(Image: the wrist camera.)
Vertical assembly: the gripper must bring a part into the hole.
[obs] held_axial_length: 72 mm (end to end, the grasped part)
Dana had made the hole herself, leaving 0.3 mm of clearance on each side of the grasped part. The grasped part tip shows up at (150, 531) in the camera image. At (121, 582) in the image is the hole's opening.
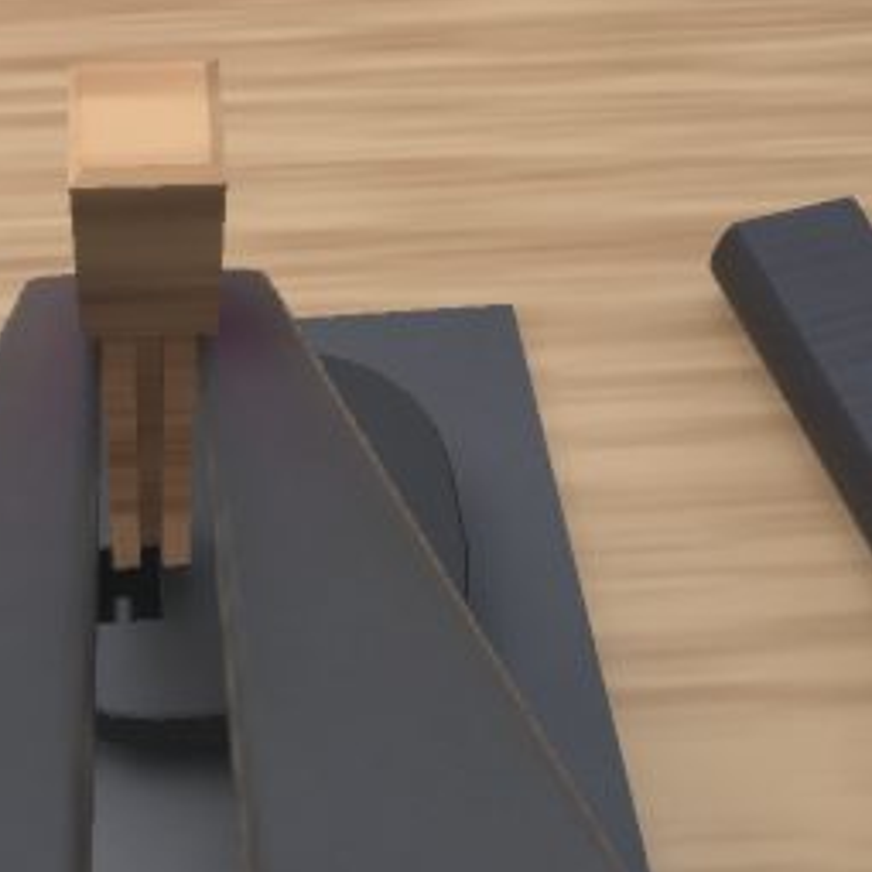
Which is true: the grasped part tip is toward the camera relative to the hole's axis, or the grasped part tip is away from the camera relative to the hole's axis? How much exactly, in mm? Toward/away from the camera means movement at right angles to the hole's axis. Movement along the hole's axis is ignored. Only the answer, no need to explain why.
away, 2 mm
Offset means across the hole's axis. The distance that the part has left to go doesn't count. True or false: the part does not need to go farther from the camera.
True
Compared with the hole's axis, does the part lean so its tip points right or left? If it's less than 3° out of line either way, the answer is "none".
none
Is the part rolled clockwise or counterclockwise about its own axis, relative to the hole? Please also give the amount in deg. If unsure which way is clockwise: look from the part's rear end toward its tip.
clockwise, 2°
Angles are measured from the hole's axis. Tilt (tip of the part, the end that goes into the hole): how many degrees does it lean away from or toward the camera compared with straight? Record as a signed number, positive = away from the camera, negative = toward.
5°
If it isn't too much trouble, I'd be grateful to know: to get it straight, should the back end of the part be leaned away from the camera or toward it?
Away
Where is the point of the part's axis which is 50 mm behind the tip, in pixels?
(147, 279)
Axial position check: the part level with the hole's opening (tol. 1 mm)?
no
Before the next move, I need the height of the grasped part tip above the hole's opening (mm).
7 mm
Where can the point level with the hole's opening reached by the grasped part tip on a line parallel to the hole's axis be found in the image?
(151, 562)
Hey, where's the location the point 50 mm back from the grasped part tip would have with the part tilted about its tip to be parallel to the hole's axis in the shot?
(139, 235)
